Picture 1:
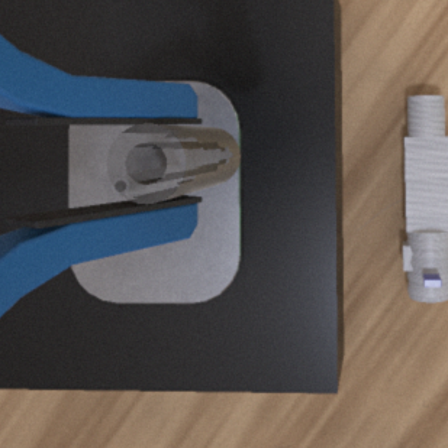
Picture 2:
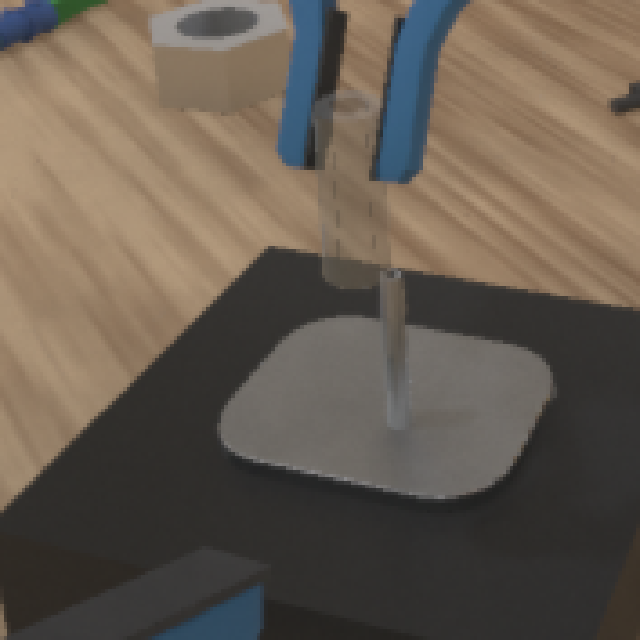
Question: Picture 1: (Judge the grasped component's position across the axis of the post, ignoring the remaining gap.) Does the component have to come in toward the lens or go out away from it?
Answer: out

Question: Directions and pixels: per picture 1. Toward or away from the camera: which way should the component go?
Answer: Away from the camera

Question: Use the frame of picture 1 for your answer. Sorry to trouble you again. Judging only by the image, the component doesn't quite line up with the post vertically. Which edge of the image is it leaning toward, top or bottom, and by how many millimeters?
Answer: Top, 1.7 mm

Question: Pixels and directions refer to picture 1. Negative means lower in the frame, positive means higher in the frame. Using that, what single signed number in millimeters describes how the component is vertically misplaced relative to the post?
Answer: +1.7 mm

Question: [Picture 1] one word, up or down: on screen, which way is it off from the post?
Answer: up
